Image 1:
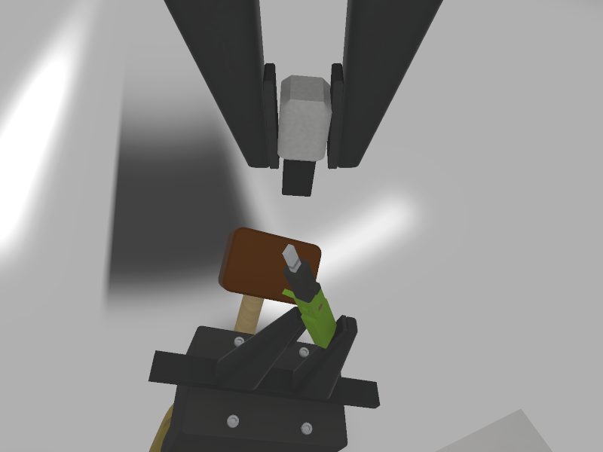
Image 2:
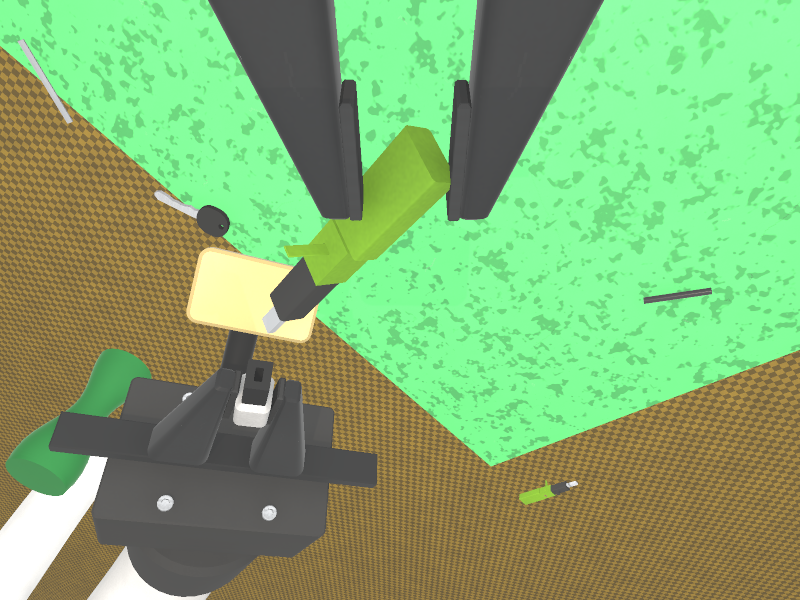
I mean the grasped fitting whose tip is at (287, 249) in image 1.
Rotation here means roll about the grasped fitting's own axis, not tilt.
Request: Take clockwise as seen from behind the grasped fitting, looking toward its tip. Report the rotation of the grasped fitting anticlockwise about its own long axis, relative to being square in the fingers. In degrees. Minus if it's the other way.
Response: 31
